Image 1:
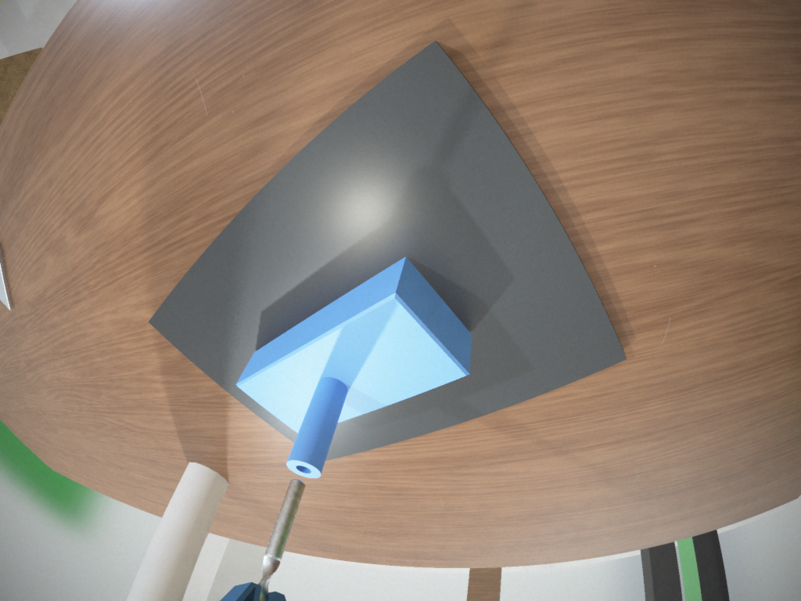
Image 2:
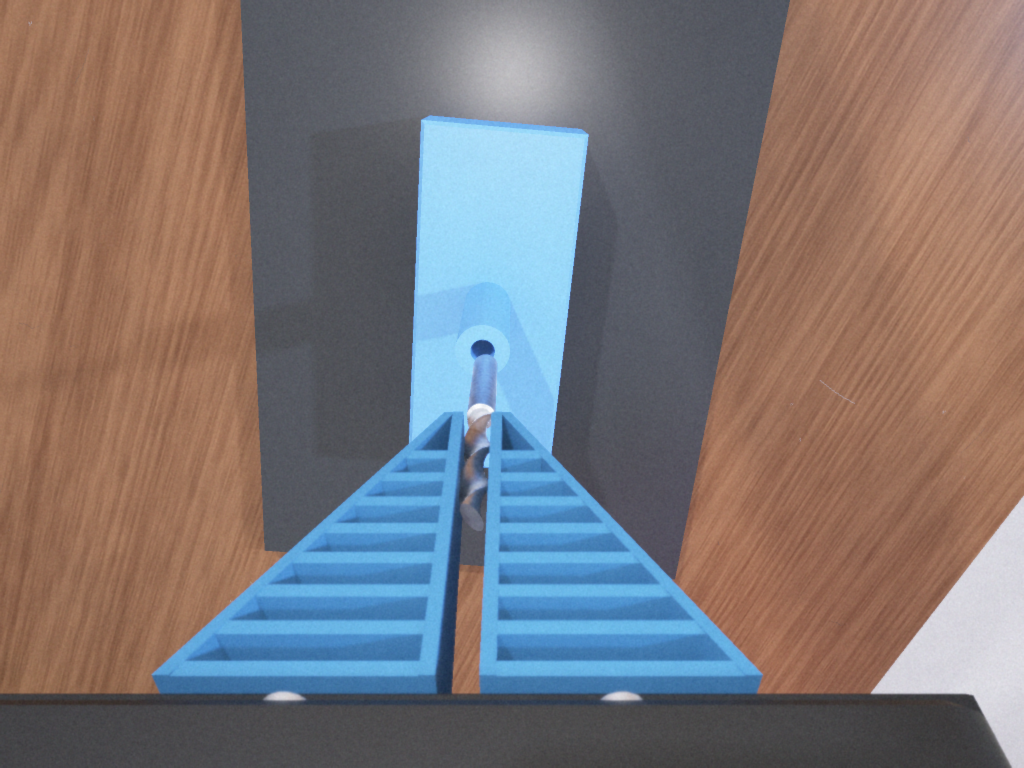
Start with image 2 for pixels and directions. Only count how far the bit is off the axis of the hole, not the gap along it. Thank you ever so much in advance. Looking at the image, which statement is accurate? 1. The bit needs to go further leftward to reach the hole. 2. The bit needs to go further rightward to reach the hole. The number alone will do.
1
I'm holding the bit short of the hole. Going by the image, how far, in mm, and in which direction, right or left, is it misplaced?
1.0 mm, right
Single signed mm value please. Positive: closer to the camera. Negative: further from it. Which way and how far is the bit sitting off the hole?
-1.1
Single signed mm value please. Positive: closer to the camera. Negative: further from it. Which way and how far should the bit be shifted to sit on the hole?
1.1
